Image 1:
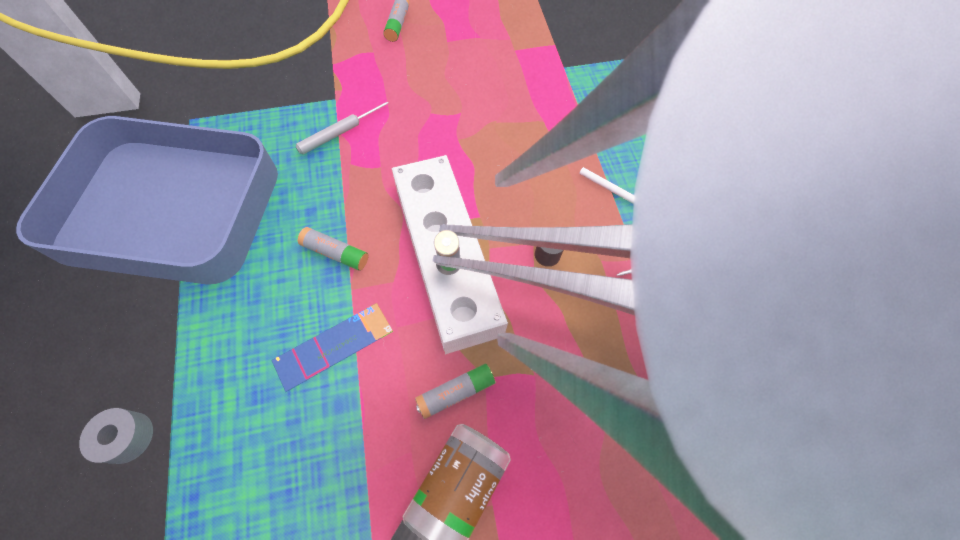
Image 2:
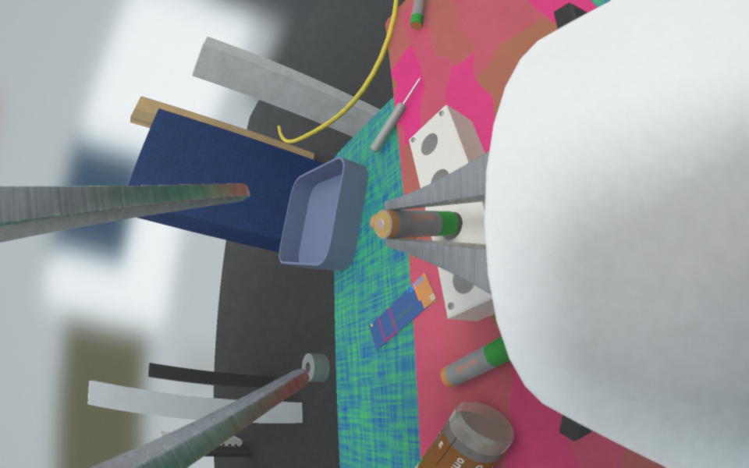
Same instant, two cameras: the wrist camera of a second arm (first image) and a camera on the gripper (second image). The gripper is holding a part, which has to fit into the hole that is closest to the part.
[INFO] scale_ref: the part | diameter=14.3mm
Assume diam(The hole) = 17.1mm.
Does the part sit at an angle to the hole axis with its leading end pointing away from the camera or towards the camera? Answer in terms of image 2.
away
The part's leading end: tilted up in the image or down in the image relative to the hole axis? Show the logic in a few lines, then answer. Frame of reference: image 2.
Leading end at (449, 223)
50 mm back along its center line: (382, 224)
If it were straight, that would be at (381, 198)
The difference has a component of 23.5 px down in the image
At about 2.03 px/mm, that's 23.5 / 2.03 = 11.6 mm
Its rear end leans asin(11.6 / 50) = 13° that way, so its leading end points up in the image
Answer: up
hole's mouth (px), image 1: (448, 263)
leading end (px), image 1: (449, 260)
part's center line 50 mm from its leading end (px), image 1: (446, 242)
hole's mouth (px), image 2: (451, 225)
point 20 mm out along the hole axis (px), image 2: (427, 217)
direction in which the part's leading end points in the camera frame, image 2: [0.80, -0.03, 0.59]
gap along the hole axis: 2.7 mm
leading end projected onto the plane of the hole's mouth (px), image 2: (452, 224)
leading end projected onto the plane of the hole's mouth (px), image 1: (449, 262)
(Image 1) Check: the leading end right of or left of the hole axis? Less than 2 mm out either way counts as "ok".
ok
